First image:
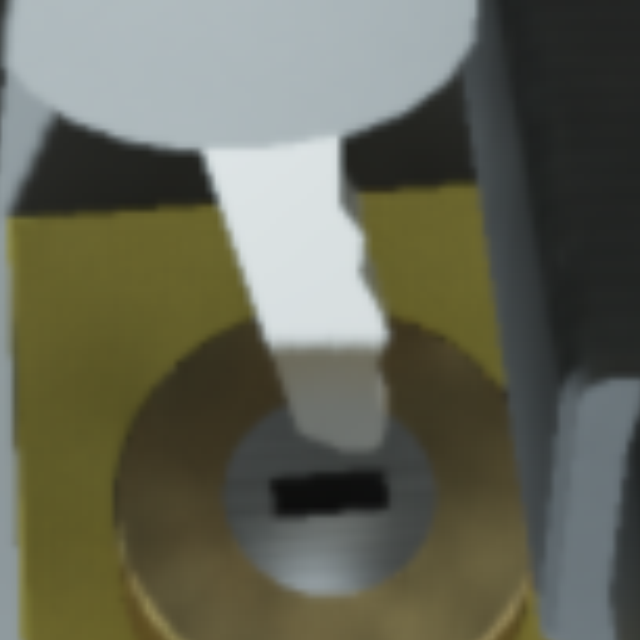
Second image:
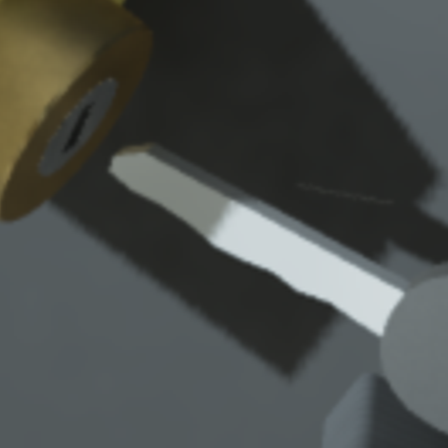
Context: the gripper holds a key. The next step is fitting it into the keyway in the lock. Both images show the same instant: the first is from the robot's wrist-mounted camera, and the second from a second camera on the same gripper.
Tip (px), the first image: [361, 431]
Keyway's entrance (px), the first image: [329, 493]
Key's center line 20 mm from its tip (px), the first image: [311, 259]
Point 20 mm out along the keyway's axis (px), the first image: [339, 341]
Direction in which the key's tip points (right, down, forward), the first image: [0.14, 0.57, 0.81]
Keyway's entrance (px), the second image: [78, 127]
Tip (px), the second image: [117, 159]
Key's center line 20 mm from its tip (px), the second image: [283, 249]
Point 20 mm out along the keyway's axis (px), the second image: [234, 244]
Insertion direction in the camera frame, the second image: [-0.79, -0.60, -0.10]
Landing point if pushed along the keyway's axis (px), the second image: [81, 132]
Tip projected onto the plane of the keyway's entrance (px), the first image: [358, 463]

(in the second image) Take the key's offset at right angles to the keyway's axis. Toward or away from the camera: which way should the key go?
Toward the camera

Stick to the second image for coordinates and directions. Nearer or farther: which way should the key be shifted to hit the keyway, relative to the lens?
Nearer

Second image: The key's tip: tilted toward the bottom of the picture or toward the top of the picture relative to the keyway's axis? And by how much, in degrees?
8° down

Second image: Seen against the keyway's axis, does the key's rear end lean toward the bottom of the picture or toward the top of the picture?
Up

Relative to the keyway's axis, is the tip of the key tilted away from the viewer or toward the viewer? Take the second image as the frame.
Away

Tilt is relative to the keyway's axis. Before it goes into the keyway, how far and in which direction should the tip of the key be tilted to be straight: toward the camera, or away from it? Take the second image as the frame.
4° toward the camera
